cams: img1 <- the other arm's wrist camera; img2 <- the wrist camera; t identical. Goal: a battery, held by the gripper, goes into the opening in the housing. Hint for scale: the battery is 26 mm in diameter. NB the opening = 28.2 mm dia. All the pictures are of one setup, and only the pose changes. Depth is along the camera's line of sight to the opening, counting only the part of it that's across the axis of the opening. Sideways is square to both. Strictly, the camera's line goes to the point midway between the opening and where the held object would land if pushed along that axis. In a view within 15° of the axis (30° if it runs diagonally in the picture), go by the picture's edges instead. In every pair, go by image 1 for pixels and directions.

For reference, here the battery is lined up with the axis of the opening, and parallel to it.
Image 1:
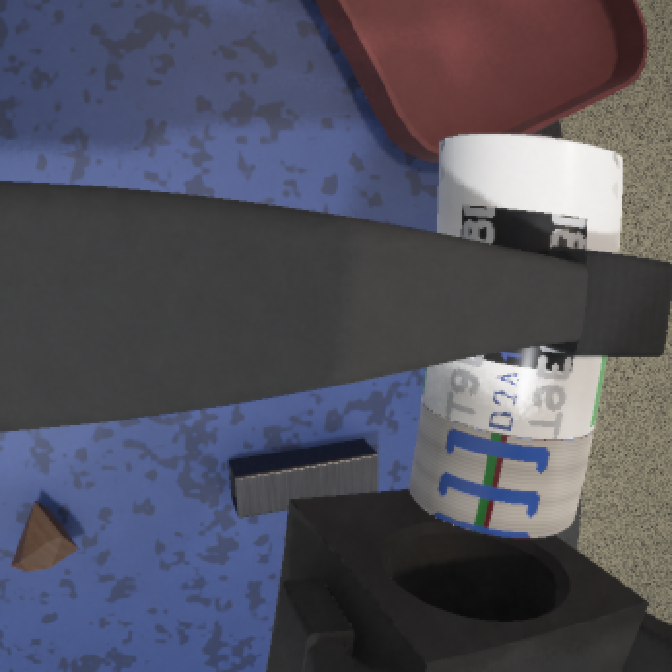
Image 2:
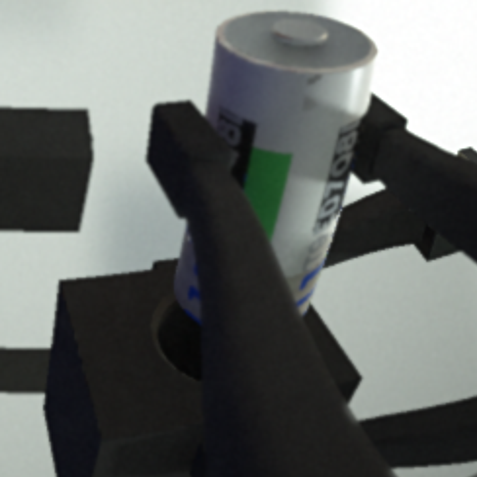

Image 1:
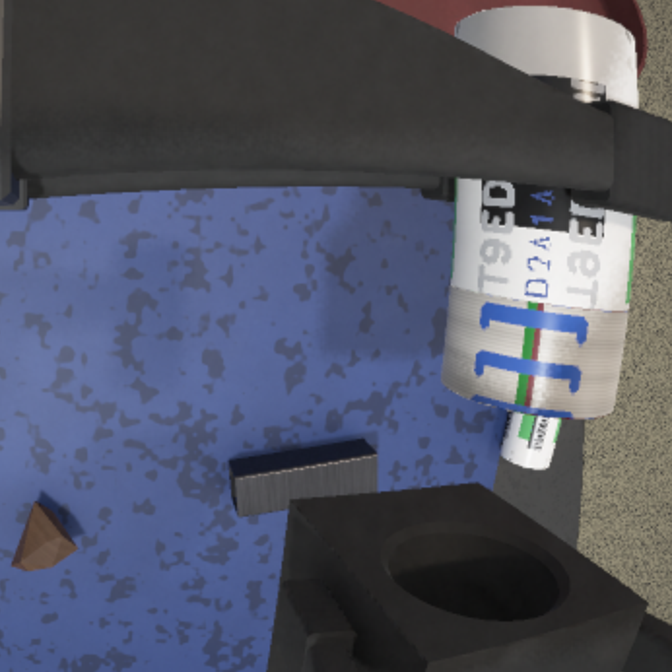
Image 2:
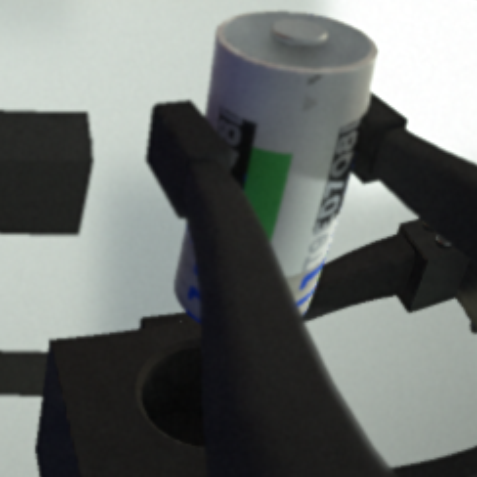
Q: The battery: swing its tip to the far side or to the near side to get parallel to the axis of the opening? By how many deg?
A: 0.0°
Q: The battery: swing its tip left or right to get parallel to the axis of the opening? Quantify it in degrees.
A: 0.0°
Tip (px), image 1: (527, 393)
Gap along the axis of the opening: 27 mm

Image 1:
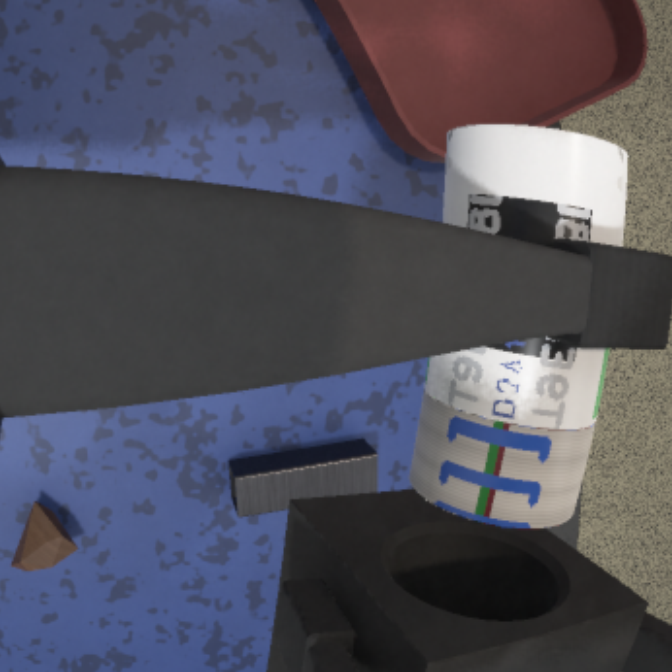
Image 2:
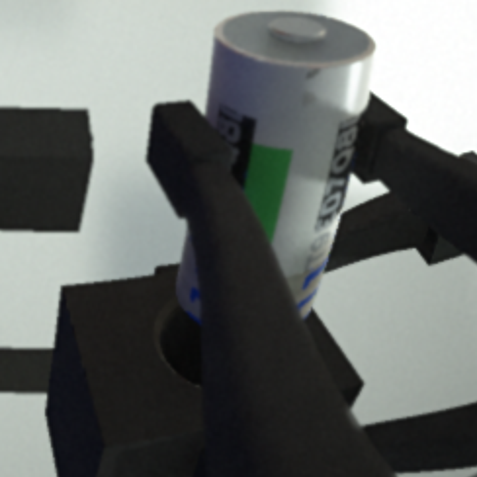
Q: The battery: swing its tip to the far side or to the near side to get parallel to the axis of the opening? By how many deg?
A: Far side, 1.2°
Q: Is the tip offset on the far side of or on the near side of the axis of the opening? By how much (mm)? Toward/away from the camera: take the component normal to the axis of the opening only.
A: 0 mm
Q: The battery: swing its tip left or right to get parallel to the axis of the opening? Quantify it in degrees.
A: Right, 1.4°
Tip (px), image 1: (491, 492)
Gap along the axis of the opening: 12 mm

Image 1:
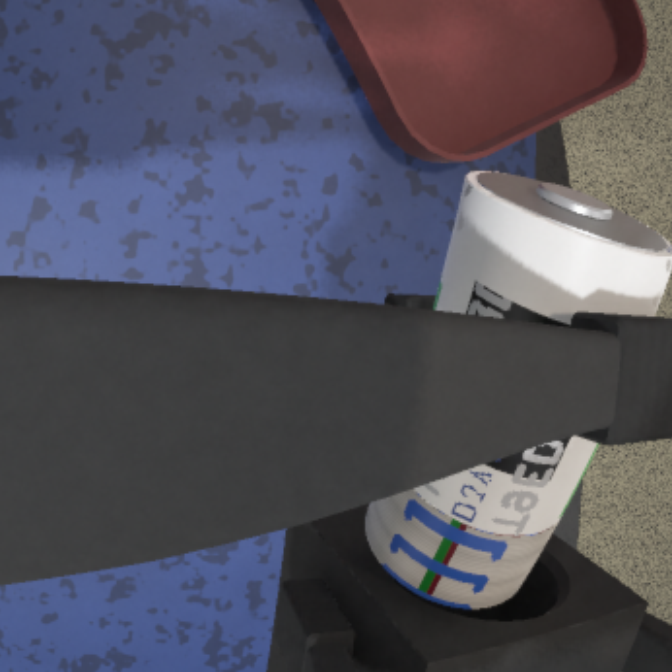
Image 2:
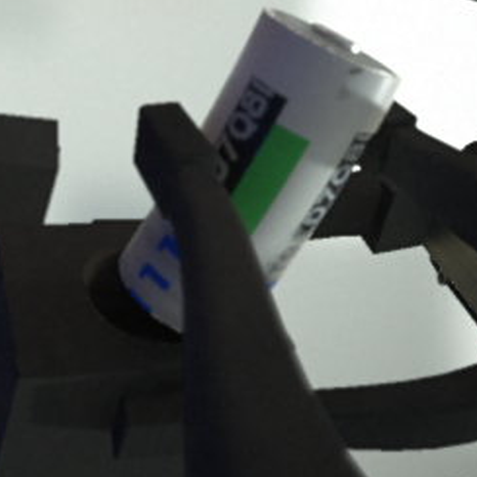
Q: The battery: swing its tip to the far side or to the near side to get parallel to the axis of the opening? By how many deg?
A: Near side, 13.9°
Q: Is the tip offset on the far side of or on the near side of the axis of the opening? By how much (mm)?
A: Near side, 5 mm
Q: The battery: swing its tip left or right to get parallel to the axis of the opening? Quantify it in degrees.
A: Right, 11.6°
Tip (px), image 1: (447, 541)
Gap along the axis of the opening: 5 mm

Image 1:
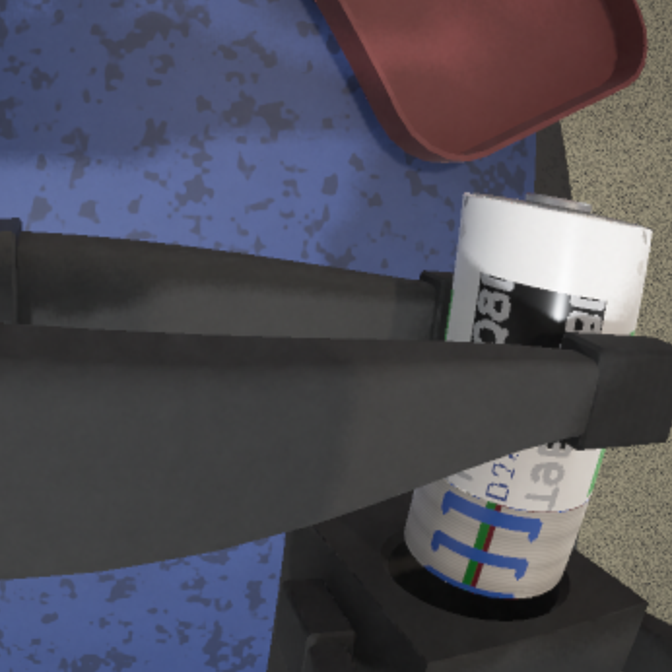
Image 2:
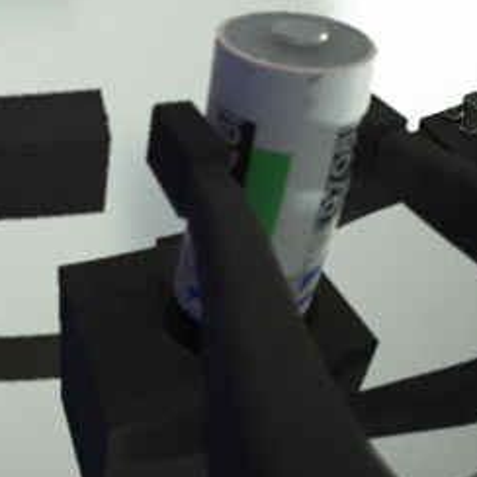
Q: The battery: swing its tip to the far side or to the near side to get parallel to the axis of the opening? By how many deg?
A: Near side, 4.0°
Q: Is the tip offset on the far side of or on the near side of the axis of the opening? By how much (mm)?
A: 0 mm
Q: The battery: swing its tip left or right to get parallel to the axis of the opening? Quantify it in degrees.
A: Right, 3.9°
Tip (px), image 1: (484, 548)
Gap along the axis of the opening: 3 mm

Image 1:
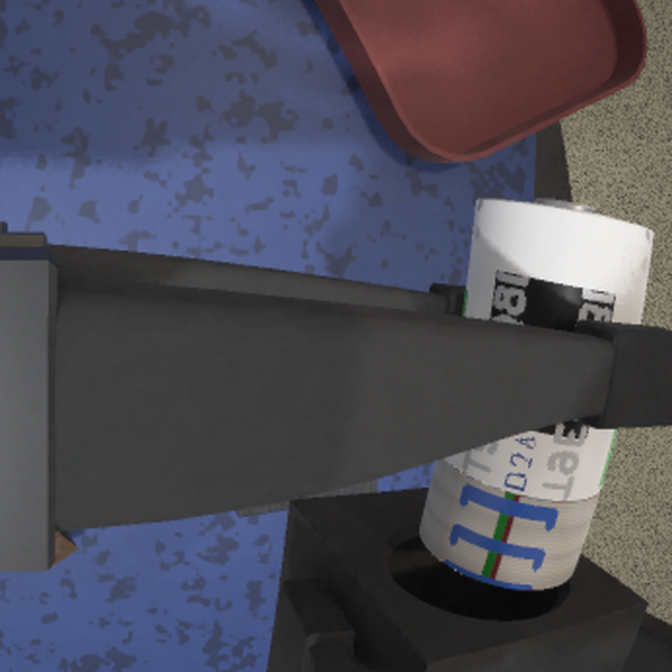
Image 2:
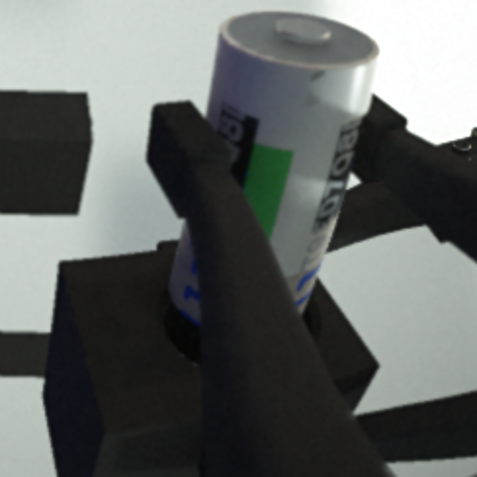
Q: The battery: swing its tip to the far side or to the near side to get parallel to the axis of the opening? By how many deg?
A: 0.0°
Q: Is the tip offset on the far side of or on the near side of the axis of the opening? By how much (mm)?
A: Far side, 2 mm
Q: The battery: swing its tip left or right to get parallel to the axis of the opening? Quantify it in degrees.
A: Right, 3.1°
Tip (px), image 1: (497, 546)
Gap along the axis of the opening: 3 mm
